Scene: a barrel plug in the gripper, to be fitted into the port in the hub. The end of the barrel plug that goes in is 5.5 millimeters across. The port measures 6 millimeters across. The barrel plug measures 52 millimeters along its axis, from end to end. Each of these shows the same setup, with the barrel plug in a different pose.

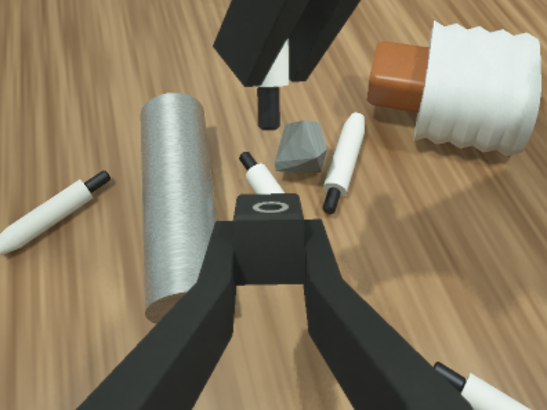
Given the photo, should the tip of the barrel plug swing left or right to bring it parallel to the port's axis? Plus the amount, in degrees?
0 deg
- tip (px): (269, 129)

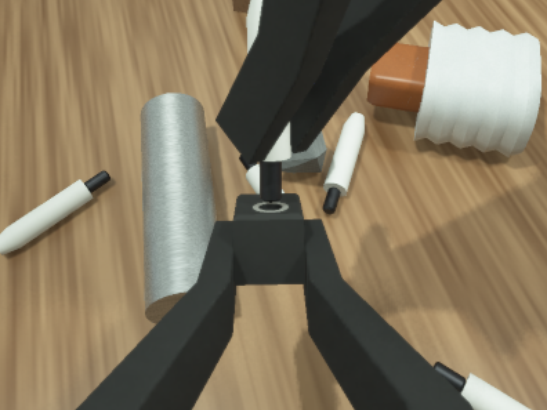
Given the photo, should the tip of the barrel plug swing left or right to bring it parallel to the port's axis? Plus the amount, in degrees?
0 deg
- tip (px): (271, 200)

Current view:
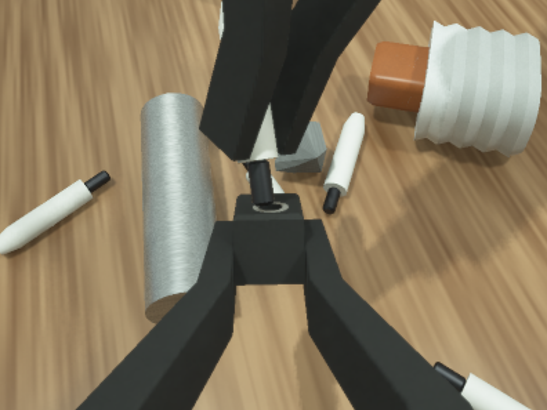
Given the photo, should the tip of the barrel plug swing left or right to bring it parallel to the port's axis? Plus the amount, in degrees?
left, 7 deg
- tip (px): (264, 205)
